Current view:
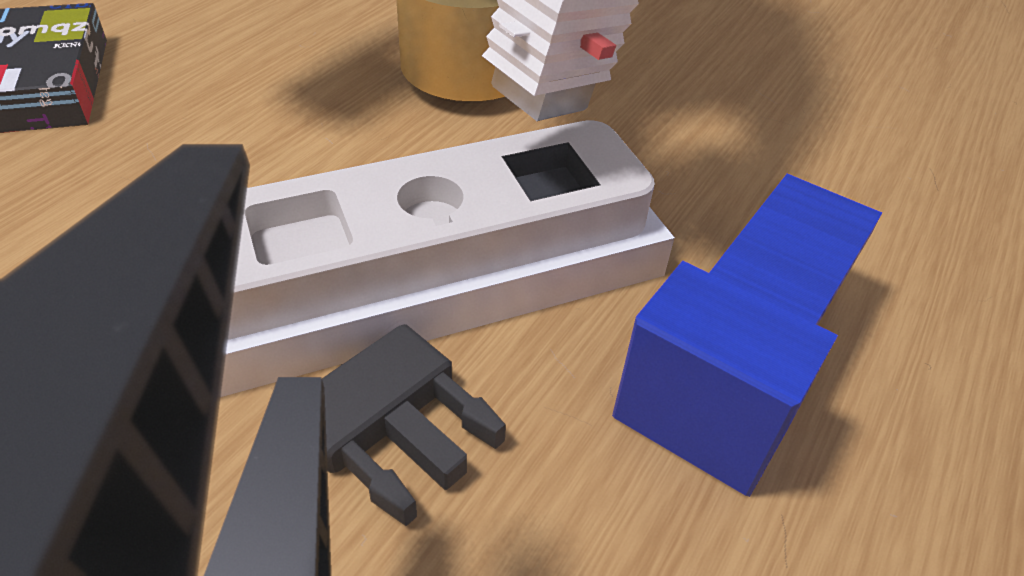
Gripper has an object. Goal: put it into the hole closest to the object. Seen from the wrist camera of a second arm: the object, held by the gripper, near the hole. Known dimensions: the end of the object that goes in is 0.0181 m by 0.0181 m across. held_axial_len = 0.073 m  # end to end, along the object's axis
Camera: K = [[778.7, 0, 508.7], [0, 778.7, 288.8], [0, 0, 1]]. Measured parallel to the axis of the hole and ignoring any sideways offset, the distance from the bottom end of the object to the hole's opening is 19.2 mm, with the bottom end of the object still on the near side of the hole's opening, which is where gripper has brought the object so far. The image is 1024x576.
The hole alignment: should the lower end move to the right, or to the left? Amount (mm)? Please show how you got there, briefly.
Lower end at (538, 98), hole at (550, 170)
Gap along the axis ≈ 19.2 mm
Pushed straight in, it lands at (533, 159)
Its miss has a component of 17.4 px to the left
Scale that way ≈ 3.66 px/mm
Offset = 17.4 / 3.66 = 4.8 mm
So: 4.8 mm right
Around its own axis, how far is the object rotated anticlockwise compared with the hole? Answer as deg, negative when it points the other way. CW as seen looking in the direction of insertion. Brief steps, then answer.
Across its lower end, its midline runs from (517, 82) to (561, 115)
Matched to the hole, that would run from (525, 81) to (552, 116)
So it's rolled about 18° anticlockwise
So: 18
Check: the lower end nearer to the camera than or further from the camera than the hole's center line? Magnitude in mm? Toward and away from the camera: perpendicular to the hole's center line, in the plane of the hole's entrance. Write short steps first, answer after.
Lower end at (538, 98), hole at (550, 170)
Gap along the axis ≈ 19.2 mm
Pushed straight in, it lands at (533, 159)
Its miss has a component of 9.9 px further from the camera
Scale that way ≈ 2.22 px/mm
Offset = 9.9 / 2.22 = 4.5 mm
So: 4.5 mm further
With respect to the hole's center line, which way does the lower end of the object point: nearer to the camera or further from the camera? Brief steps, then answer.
If it were straight, the object would be seen about 58° from end-on
It's seen about 64° from end-on
Its top leans 64 - 58 = 6° further from the camera, so its lower end points nearer to the camera
So: nearer
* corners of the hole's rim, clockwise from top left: (500, 156), (568, 142), (601, 185), (530, 201)
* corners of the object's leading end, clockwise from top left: (492, 86), (540, 77), (583, 110), (536, 121)
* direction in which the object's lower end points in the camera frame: [-0.24, 0.73, 0.64]
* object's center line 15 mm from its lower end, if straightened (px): (543, 45)
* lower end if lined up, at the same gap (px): (556, 109)
